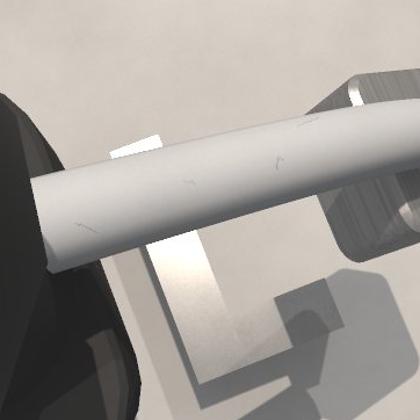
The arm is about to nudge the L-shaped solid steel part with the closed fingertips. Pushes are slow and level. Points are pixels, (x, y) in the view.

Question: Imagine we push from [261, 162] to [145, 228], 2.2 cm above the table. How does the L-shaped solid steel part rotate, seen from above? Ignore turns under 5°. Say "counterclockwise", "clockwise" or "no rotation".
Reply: counterclockwise
